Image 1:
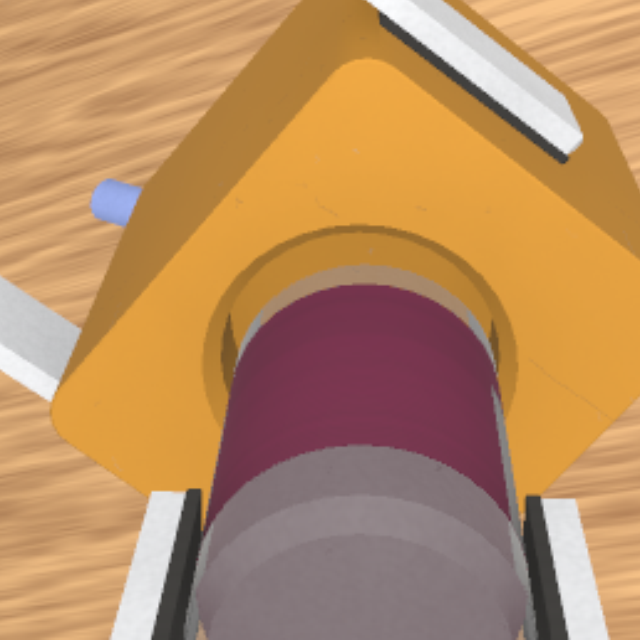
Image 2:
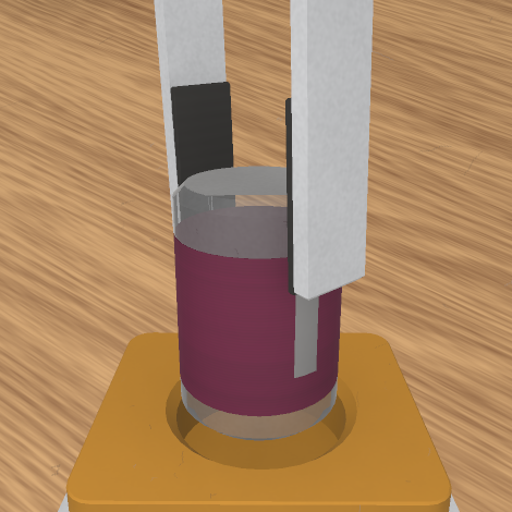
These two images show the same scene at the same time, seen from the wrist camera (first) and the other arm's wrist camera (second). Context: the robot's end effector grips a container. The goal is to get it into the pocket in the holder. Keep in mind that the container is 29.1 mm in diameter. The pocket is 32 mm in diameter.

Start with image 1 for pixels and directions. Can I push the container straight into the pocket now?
Yes. It's lined up and straight, so guide it straight in.
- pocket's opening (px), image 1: (360, 369)
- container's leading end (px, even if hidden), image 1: (365, 372)
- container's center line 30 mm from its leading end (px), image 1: (362, 562)
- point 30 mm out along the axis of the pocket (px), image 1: (354, 556)
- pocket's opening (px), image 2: (261, 401)
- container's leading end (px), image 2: (258, 396)
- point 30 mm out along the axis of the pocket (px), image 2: (261, 252)
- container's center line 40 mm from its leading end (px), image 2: (259, 191)
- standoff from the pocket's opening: 0.7 mm
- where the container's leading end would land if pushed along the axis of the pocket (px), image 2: (258, 399)
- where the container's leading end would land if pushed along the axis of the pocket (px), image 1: (365, 369)
